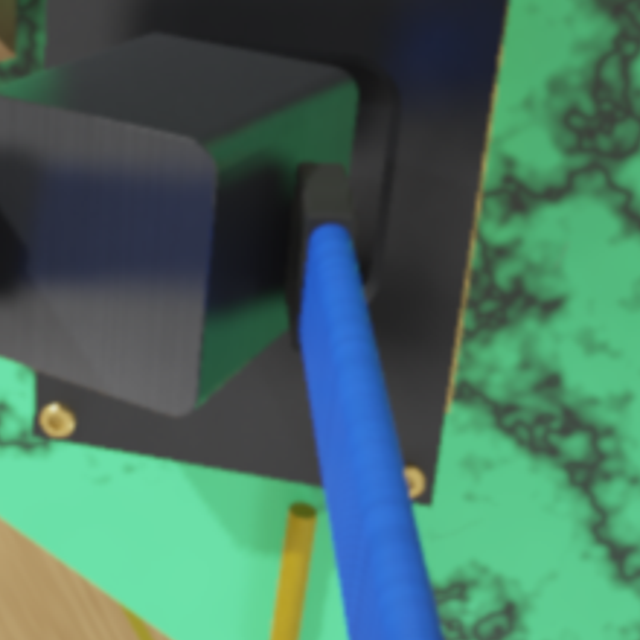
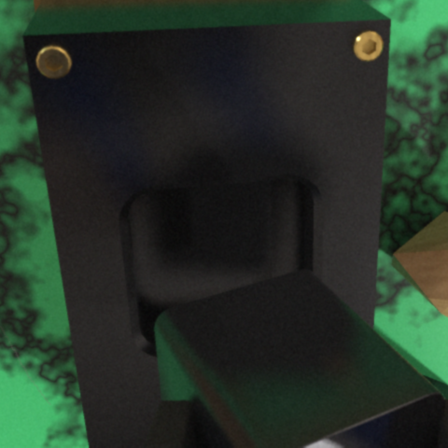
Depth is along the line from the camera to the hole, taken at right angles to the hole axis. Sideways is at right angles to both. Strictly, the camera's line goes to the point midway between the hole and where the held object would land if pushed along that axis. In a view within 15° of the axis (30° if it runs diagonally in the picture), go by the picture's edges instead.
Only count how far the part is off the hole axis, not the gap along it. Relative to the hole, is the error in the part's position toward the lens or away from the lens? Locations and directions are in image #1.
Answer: Toward the lens
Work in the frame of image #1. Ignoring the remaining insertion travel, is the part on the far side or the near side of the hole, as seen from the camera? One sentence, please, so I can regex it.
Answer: It is on the near side.
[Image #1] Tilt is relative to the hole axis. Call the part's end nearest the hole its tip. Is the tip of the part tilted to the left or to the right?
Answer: The tip is tilted to the right.
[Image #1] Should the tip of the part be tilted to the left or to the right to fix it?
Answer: The tip should be tilted to the left.
